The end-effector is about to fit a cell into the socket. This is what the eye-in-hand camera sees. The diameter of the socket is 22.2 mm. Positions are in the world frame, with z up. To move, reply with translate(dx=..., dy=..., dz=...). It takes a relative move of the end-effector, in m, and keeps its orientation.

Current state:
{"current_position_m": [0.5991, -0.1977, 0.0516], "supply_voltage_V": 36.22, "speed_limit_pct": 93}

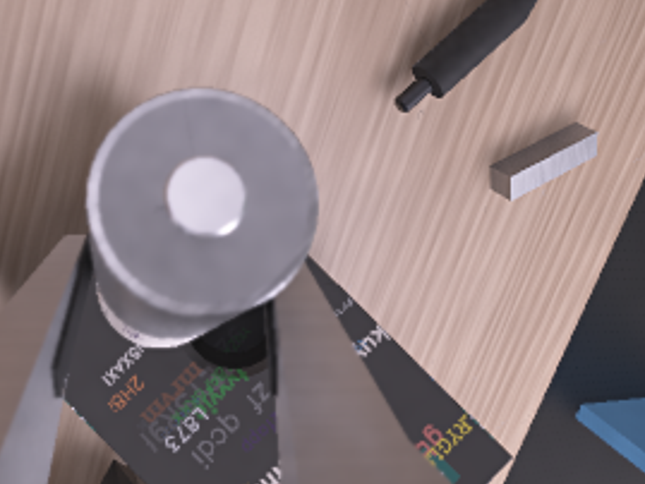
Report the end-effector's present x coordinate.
0.5991
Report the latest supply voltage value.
36.22 V
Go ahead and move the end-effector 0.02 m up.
translate(dx=0.0000, dy=0.0000, dz=0.0200)
